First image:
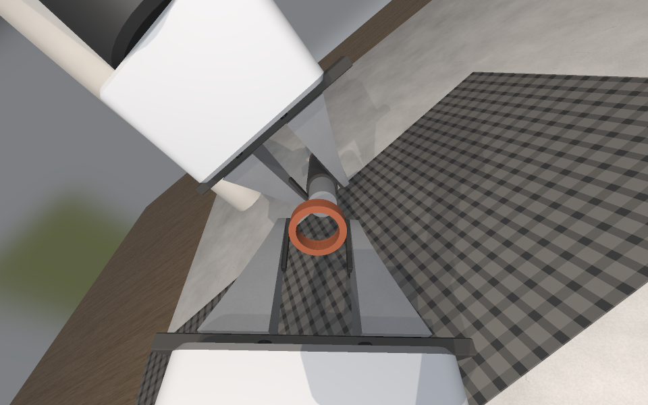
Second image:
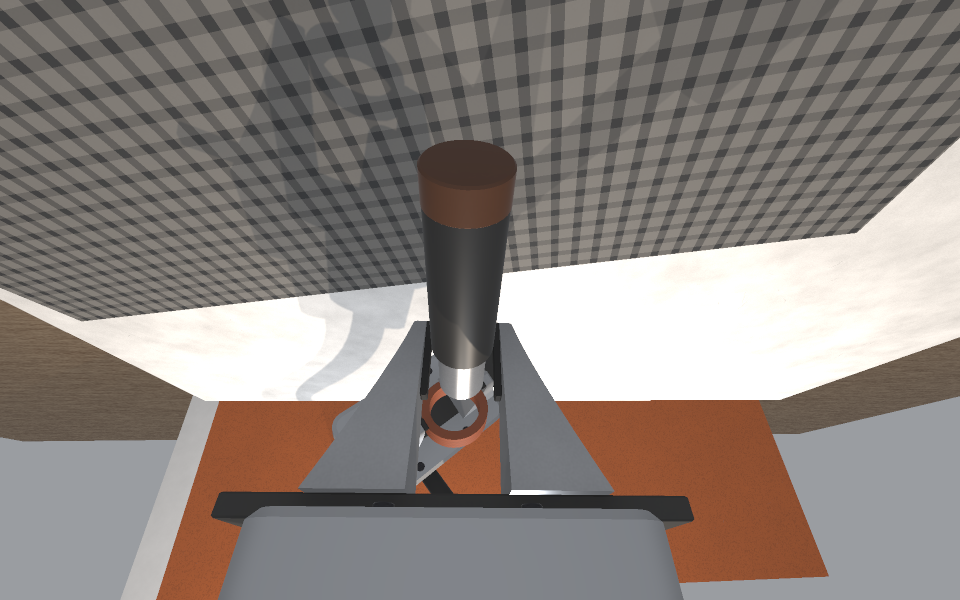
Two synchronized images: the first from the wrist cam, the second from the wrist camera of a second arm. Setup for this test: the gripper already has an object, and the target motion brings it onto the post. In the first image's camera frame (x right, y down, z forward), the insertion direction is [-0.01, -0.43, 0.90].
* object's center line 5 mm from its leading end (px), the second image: (454, 411)
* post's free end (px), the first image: (322, 204)
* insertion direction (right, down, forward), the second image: [0.04, -0.68, -0.73]
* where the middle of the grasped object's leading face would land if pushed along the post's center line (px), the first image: (318, 205)
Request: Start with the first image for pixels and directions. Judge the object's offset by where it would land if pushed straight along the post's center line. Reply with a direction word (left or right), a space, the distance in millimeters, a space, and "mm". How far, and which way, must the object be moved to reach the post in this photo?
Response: right 2.9 mm
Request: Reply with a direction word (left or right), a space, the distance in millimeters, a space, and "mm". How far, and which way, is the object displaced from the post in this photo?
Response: left 2.9 mm
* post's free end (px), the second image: (461, 379)
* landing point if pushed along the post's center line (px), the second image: (454, 381)
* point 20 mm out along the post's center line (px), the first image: (323, 220)
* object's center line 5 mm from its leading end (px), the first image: (317, 228)
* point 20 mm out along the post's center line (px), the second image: (460, 402)
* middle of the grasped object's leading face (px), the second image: (454, 406)
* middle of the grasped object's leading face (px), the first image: (317, 223)
